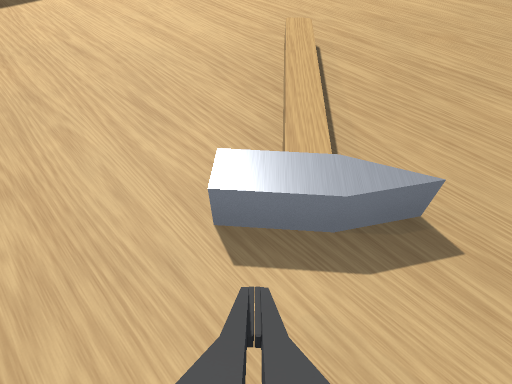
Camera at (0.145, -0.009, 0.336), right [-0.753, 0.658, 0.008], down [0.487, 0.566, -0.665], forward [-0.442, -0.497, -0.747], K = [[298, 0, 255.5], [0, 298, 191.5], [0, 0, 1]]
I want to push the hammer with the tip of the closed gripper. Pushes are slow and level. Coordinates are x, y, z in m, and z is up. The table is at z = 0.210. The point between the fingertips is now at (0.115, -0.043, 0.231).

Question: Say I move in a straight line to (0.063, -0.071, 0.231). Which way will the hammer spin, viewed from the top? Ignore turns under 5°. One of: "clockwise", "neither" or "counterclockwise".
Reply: neither
